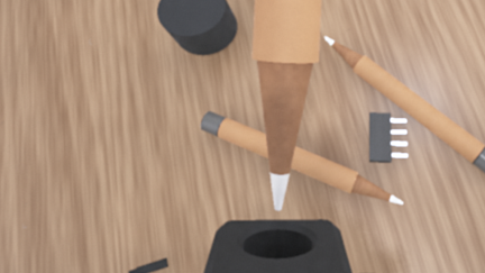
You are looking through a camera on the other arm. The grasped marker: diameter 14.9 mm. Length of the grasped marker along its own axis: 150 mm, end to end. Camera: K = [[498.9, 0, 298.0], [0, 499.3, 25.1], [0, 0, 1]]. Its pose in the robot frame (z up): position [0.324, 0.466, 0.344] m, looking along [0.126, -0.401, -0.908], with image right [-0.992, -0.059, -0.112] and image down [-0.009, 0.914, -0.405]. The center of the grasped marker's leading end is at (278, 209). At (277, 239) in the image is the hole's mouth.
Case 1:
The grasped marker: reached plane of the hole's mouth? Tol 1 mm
No
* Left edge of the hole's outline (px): (242, 239)

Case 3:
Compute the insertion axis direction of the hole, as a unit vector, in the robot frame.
[0.00, 0.91, -0.42]
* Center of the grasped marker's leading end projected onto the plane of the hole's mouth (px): (277, 234)
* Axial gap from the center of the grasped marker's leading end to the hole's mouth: 0.006 m

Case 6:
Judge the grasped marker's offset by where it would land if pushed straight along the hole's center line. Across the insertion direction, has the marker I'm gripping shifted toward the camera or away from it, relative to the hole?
It has shifted away from the camera.

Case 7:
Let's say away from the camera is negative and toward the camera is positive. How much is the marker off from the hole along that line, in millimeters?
-2 mm
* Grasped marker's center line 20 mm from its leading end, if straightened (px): (278, 120)
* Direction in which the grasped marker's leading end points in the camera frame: [-0.05, 1.00, 0.01]
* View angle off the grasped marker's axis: 69 degrees
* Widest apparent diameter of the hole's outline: 70 px
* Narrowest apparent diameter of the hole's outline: 31 px
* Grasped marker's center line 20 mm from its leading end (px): (282, 120)
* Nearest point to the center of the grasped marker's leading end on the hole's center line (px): (277, 213)

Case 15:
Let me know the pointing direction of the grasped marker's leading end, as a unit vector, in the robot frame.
[0.04, 0.91, -0.41]
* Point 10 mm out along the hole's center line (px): (278, 194)
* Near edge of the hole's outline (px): (277, 255)

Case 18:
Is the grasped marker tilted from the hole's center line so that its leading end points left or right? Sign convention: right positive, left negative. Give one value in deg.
-2

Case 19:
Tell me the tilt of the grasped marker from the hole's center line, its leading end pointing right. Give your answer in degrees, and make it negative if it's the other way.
-2
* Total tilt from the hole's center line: 2 degrees
